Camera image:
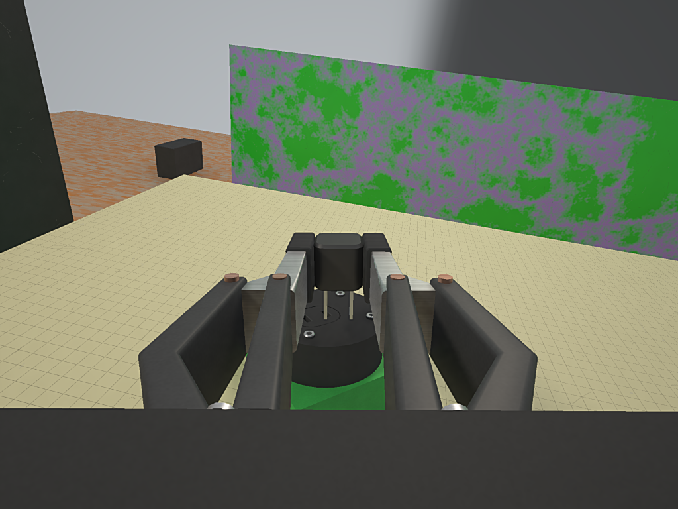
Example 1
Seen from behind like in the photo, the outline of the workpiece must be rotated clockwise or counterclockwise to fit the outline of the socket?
counterclockwise

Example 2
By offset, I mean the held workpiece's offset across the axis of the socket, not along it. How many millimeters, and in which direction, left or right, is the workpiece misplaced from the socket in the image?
11.7 mm, right

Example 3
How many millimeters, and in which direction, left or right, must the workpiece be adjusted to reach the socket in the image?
11.7 mm, left

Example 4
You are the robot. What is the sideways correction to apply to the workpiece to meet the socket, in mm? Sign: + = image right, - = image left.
-11.7 mm

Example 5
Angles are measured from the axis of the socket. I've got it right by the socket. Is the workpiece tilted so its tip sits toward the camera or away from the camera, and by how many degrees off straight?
Tip away from the camera, 3°

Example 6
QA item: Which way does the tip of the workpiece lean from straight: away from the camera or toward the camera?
The tip leans 3° away from the camera.

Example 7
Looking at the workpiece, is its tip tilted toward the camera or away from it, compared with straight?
away

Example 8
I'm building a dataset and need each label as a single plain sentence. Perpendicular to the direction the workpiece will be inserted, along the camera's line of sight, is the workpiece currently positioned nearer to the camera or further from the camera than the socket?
It is positioned nearer to the camera.

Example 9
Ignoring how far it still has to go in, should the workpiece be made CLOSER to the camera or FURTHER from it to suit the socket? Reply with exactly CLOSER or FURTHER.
FURTHER
